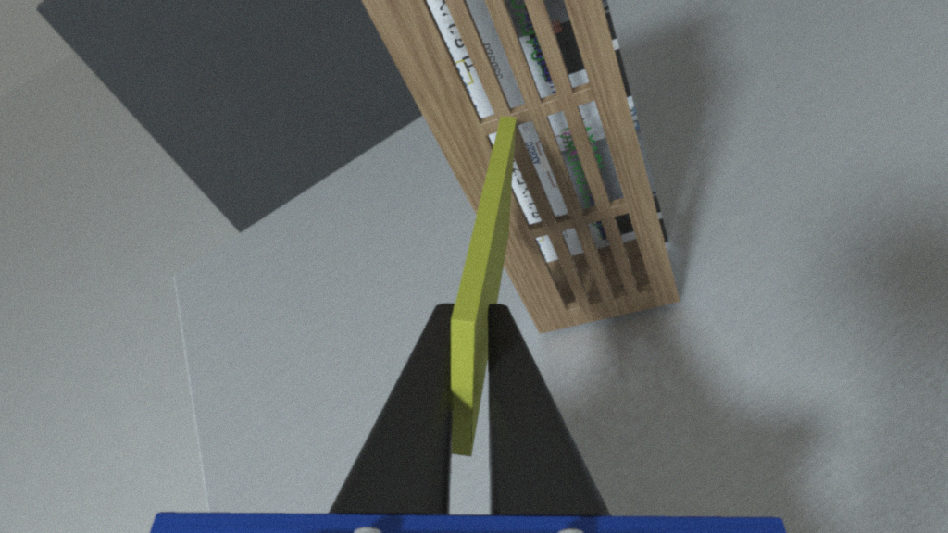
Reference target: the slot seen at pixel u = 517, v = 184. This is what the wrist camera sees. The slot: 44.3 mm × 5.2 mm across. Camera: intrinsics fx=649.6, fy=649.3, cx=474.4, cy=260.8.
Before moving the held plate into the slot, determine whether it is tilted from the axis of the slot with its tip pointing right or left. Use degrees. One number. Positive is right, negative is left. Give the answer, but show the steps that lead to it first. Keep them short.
Tip at (504, 179)
50 mm back along its center line: (485, 278)
If it were straight, that would be at (510, 298)
The difference has a component of 23.2 px left
At about 3.79 px/mm, that's 23.2 / 3.79 = 6.1 mm
Its rear end leans asin(6.1 / 50) = 7° that way, so its tip points right
Answer: 7
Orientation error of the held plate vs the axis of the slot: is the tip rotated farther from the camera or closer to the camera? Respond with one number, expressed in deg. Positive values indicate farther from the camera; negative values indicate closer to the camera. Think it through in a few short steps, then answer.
Tip at (504, 179)
50 mm back along its center line: (485, 278)
If it were straight, that would be at (510, 298)
The difference has a component of 18.1 px closer to the camera
At about 2.5 px/mm, that's 18.1 / 2.5 = 7.2 mm
Its rear end leans asin(7.2 / 50) = 8° that way, so its tip points farther from the camera
Answer: 8
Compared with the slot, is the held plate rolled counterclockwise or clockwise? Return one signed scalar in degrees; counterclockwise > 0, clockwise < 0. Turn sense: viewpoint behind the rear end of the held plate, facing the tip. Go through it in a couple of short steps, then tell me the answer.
Across its tip, its midline runs from (497, 178) to (512, 179)
Matched to the slot, that would run from (498, 180) to (511, 177)
So it's rolled about 22° clockwise
Answer: -22
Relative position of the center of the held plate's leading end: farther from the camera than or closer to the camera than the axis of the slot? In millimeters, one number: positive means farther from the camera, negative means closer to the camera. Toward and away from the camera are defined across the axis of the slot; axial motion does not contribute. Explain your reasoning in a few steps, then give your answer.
Tip at (504, 179), slot at (517, 184)
Gap along the axis ≈ 7.7 mm
Pushed straight in, it lands at (504, 164)
Its miss has a component of 20.9 px closer to the camera
Scale that way ≈ 2.35 px/mm
Offset = 20.9 / 2.35 = 8.9 mm
Answer: -8.9
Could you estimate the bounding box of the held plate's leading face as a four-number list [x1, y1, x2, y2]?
[495, 115, 516, 234]
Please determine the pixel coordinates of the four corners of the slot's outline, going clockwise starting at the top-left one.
(486, 136), (501, 131), (543, 226), (530, 230)
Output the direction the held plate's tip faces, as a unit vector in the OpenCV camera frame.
[0.14, -0.62, 0.77]
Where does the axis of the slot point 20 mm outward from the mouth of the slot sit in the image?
(519, 224)
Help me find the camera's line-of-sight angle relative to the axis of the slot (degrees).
40°
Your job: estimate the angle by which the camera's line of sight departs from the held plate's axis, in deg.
32°
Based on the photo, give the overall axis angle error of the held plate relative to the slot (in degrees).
11°
